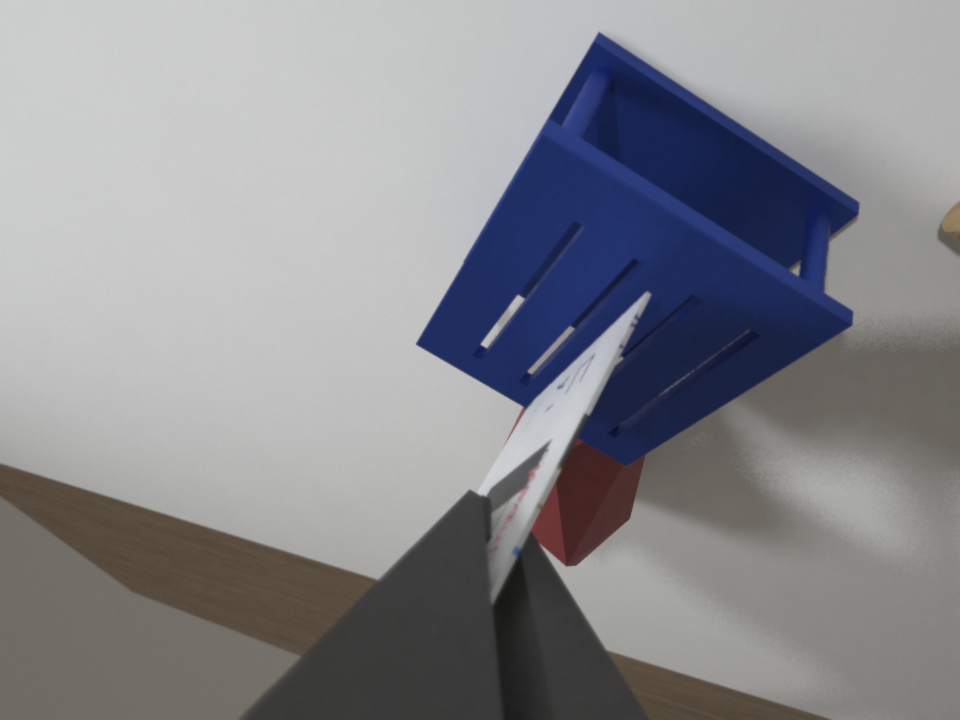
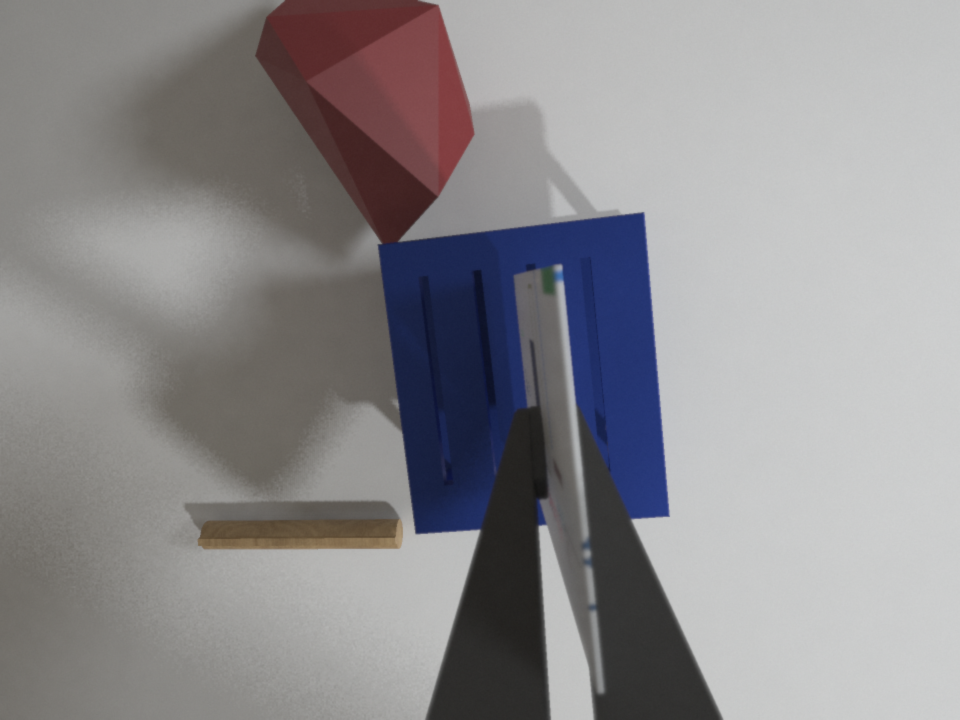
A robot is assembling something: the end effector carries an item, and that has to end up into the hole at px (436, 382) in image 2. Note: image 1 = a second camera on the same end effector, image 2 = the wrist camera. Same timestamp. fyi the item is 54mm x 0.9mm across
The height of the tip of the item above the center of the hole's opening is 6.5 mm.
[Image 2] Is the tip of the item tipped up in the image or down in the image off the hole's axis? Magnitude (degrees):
Down, 1.4 degrees
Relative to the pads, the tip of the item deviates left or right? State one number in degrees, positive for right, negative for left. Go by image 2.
-6.8
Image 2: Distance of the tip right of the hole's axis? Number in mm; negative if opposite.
24.0
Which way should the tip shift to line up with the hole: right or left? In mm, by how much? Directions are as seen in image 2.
Left, 24.0 mm
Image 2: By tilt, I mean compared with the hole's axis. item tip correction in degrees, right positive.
6.7
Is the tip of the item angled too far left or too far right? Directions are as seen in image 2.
Too far left
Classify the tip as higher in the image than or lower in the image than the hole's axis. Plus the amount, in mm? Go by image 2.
Higher, 1.2 mm
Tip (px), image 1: x=581, y=357
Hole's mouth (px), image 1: x=672, y=391
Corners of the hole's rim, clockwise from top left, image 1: x=606, y=433, x=749, y=329, x=760, y=335, x=614, y=438
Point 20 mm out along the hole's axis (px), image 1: x=654, y=462
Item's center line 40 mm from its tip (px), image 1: x=500, y=501
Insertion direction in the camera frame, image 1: [0.36, -0.73, 0.58]
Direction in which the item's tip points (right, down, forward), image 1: [0.46, -0.67, 0.58]
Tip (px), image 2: x=526, y=383
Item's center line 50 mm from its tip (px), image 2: x=548, y=425
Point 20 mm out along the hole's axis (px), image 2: x=421, y=397
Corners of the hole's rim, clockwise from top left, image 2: x=418, y=276, x=428, y=275, x=453, y=484, x=444, y=485
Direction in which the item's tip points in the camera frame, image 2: [-0.02, -0.11, 0.99]
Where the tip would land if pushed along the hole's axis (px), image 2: x=527, y=379
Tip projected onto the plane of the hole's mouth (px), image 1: x=589, y=336
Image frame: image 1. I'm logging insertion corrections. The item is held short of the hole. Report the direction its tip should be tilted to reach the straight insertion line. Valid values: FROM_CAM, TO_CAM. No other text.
TO_CAM
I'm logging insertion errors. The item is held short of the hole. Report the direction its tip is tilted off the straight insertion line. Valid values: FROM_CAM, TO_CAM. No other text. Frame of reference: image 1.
FROM_CAM
